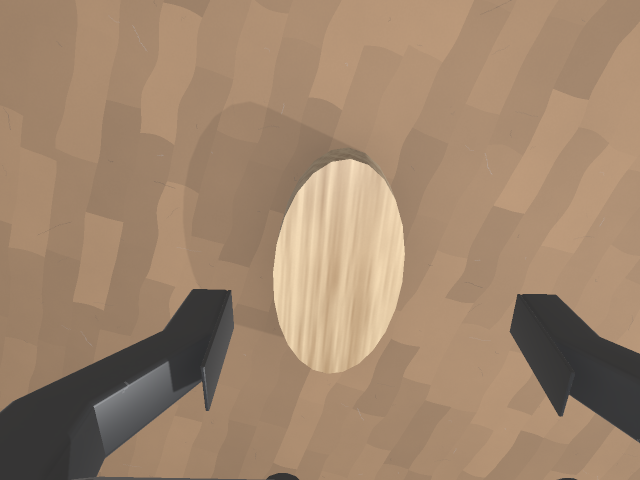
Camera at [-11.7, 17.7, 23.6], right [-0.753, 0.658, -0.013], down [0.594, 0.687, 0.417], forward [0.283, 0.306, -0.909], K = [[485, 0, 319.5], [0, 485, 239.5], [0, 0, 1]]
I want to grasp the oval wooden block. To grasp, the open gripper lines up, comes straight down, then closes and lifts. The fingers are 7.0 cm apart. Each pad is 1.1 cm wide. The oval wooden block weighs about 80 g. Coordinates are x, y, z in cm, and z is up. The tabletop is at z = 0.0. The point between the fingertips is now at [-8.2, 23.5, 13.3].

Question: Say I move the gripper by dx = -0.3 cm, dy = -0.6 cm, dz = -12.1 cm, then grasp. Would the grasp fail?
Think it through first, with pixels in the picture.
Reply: Open fingertips: [273, 157] and [422, 158]
Their height above the table: 1.2 cm
Way in: clear.
The fingers overlap it by 0.9 cm from their tips.
They meet a corner or a slope.
That's too steep for friction to hold.
Answer: Yes

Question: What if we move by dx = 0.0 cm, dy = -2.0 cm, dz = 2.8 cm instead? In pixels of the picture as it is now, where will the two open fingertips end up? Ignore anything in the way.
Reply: [130, 322] and [508, 328]

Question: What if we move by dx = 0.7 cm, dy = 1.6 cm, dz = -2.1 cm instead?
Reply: [266, 316] and [496, 320]

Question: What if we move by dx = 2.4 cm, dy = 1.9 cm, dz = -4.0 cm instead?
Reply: [242, 321] and [442, 324]

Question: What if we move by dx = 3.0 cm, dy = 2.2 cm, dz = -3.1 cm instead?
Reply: [234, 349] and [441, 352]

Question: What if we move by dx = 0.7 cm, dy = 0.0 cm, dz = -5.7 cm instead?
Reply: [247, 232] and [441, 235]

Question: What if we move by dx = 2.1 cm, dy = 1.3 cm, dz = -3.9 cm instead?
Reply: [238, 304] and [442, 307]

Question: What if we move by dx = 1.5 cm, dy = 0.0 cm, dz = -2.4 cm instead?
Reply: [211, 293] and [441, 297]

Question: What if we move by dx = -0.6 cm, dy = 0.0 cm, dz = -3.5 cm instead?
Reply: [265, 237] and [489, 240]
